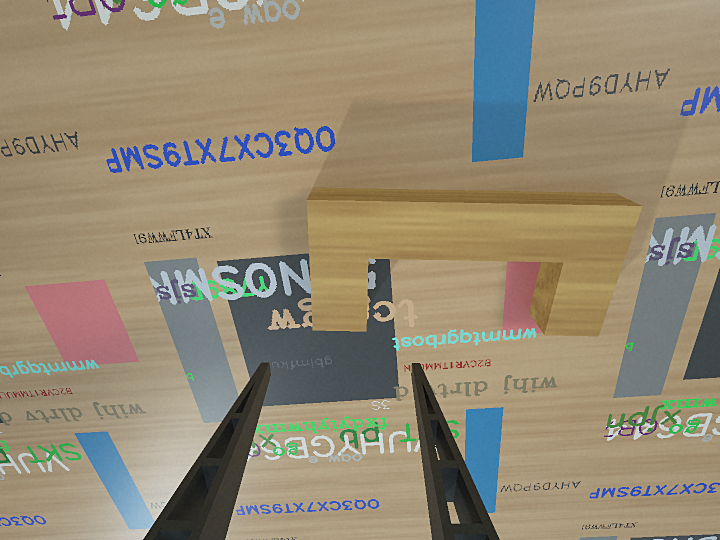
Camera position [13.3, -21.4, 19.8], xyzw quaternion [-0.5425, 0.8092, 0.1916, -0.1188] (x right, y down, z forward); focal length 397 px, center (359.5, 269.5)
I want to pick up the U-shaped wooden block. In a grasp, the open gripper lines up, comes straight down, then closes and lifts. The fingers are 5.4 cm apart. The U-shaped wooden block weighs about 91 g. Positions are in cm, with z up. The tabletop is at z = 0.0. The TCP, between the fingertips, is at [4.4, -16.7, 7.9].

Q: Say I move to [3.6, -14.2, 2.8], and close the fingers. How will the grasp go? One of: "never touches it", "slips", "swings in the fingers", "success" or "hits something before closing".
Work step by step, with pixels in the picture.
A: Open fingertips: [254, 328] and [359, 329]
Their height above the table: 2.8 cm
Way in: clear.
Between the pads: nothing. They close 0.6 cm short of it.
Answer: never touches it

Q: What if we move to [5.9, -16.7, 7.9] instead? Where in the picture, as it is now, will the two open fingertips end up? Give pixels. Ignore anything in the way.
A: [250, 338] and [397, 338]

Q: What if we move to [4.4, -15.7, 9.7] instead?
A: [231, 413] and [388, 414]

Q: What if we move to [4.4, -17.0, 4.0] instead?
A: [294, 311] and [409, 311]

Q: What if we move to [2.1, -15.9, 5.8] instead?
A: [287, 381] and [405, 381]

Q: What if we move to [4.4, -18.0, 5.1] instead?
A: [309, 318] and [431, 318]

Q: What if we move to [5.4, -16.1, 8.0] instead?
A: [241, 355] and [386, 355]

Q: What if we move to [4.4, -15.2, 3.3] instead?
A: [263, 315] and [372, 315]

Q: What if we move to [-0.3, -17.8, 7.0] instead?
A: [346, 424] and [468, 425]
